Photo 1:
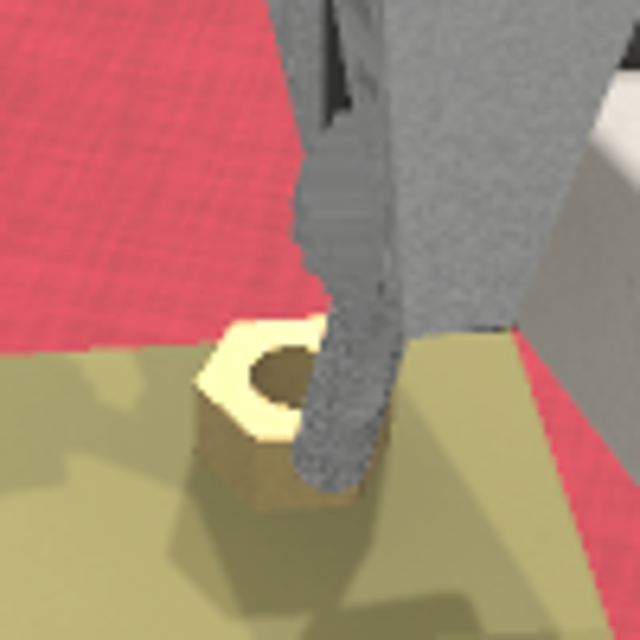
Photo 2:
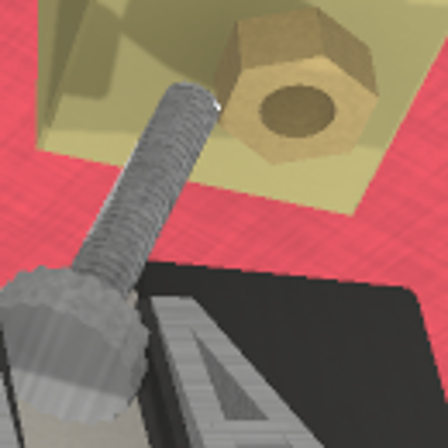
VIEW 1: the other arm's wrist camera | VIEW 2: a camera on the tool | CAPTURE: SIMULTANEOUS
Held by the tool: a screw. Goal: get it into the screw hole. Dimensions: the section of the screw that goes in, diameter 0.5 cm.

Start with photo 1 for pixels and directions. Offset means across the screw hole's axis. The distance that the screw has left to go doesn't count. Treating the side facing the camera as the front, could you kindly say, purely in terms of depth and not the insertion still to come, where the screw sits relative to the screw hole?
In front of it
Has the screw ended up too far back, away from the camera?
No
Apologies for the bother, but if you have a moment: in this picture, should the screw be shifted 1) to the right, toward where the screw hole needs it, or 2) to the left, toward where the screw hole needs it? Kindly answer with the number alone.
2
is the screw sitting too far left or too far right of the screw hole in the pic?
too far right
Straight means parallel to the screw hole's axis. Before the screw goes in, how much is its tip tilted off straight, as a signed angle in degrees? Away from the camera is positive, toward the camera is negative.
+20°
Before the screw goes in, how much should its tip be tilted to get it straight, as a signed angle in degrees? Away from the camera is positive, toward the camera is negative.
-20°
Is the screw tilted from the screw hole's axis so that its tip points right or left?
Left
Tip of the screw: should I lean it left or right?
Right.
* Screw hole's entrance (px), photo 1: (295, 376)
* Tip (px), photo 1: (328, 458)
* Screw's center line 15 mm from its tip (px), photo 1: (362, 345)
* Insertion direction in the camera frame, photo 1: [0.03, 0.81, 0.58]
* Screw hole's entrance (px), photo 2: (297, 111)
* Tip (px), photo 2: (192, 103)
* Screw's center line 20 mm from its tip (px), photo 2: (113, 254)
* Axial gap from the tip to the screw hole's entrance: 0.9 mm
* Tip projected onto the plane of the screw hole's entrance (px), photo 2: (191, 95)
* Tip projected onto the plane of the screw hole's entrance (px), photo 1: (328, 469)
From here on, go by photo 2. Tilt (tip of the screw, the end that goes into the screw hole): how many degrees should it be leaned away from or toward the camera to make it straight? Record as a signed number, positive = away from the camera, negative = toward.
-6°
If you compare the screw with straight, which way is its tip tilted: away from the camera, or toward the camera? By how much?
Away from the camera, 6 degrees
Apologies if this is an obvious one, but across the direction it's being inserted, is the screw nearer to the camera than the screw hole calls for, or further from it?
nearer
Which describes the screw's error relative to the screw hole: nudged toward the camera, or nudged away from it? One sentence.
It's nudged toward the camera.
